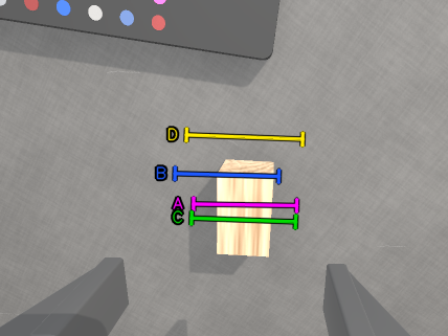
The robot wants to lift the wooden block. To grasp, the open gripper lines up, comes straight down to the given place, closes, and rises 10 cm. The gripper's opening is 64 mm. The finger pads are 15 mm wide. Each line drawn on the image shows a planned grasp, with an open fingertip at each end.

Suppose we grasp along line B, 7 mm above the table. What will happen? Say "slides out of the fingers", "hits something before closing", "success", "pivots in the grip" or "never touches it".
success
